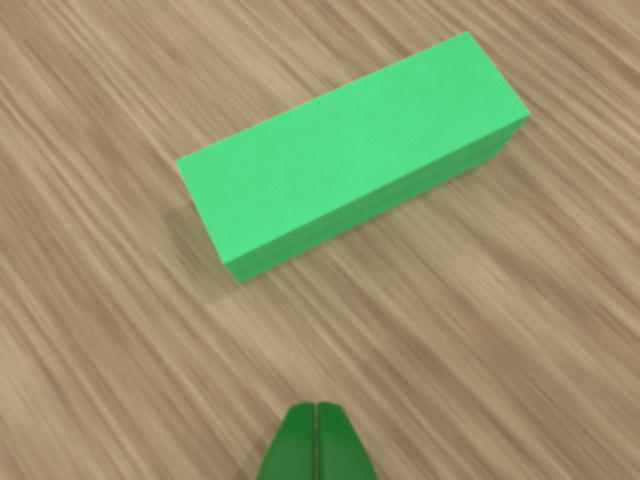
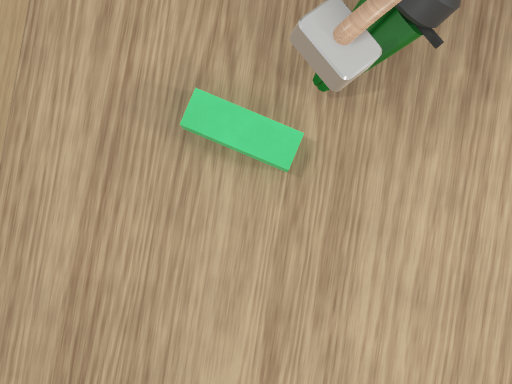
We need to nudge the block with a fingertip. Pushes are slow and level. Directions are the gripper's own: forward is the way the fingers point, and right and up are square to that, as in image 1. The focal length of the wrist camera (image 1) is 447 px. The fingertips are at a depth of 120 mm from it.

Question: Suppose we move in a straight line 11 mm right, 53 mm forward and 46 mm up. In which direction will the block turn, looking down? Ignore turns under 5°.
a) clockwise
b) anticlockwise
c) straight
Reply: a

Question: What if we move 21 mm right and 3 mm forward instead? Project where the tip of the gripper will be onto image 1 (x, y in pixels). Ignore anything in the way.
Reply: (391, 399)
